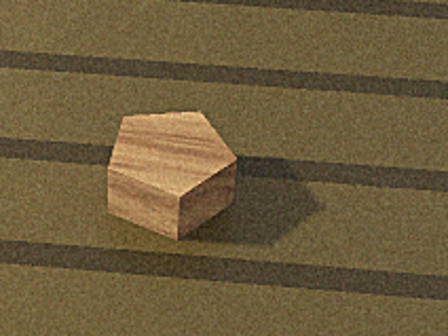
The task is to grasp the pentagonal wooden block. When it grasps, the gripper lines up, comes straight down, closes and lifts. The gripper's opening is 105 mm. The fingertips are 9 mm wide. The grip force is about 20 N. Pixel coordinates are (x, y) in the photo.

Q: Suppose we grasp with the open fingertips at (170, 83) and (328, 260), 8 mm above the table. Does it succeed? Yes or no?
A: No
